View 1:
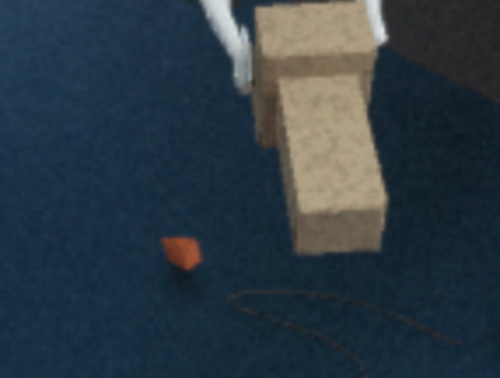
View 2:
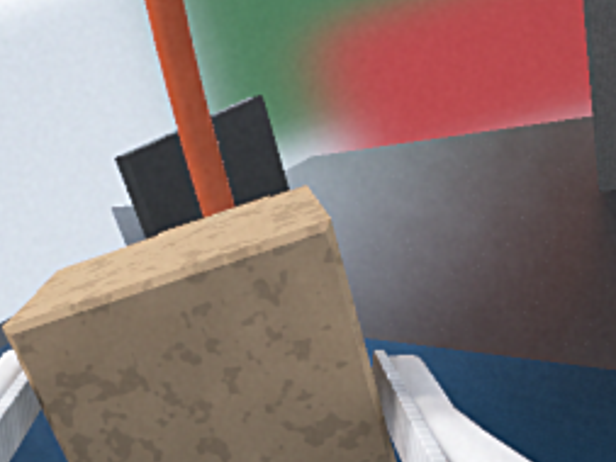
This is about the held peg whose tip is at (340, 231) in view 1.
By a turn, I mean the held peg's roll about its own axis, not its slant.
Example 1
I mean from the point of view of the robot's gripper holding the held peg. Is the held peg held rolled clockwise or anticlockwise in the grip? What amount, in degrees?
19° anticlockwise
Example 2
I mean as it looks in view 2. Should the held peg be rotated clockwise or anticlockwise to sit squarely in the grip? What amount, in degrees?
19° clockwise
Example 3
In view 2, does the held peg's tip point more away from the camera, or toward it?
Away
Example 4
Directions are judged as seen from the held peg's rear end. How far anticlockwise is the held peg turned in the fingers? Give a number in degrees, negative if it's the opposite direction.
19
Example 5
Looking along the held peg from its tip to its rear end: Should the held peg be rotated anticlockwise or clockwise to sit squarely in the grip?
Anticlockwise
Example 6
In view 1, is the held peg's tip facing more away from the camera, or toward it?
Toward
